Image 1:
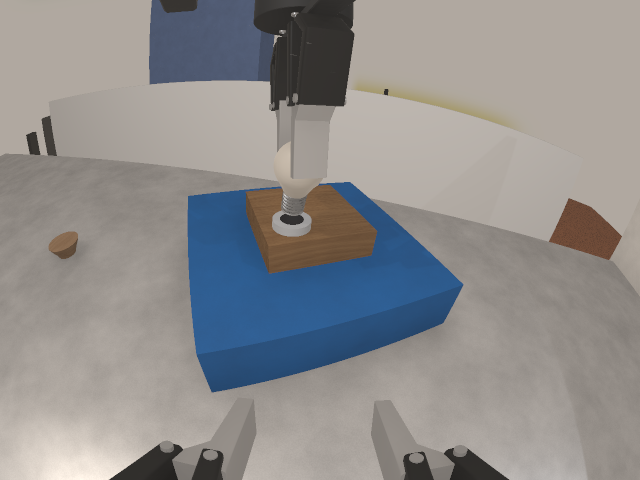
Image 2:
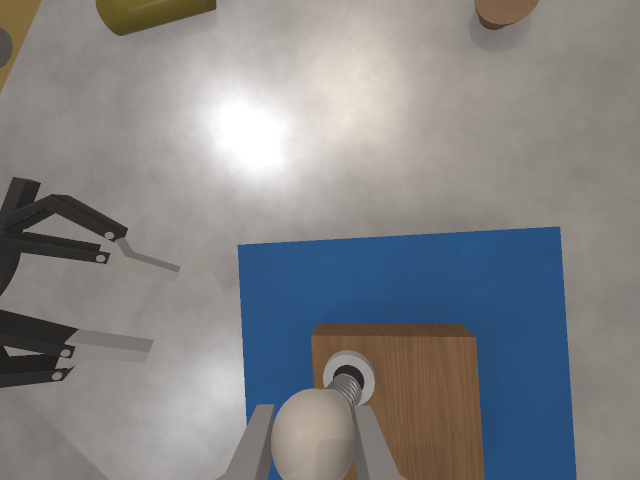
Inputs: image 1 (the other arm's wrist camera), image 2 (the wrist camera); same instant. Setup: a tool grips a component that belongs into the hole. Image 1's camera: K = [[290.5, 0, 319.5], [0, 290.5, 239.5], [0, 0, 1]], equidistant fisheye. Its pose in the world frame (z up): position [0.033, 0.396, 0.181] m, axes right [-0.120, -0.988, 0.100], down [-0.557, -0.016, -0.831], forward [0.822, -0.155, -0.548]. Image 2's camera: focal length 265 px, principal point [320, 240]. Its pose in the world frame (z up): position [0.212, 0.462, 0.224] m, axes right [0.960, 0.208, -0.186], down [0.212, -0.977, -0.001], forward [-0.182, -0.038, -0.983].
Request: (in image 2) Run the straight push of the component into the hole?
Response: No. Tilt the component's rear end 16 degrees right and 3 degrees to the near side, pivoting on its leading end. Then push it straight in.
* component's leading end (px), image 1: [292, 208]
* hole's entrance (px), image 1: [291, 218]
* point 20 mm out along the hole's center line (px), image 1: [293, 193]
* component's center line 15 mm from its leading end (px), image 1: [295, 192]
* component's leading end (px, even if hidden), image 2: [347, 389]
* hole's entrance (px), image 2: [348, 380]
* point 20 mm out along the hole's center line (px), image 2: [345, 402]
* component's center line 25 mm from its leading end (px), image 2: [326, 418]
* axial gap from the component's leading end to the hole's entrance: 0.009 m
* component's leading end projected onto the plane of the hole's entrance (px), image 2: [348, 380]
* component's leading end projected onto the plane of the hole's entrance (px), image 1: [291, 218]
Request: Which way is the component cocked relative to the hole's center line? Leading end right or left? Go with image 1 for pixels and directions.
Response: left
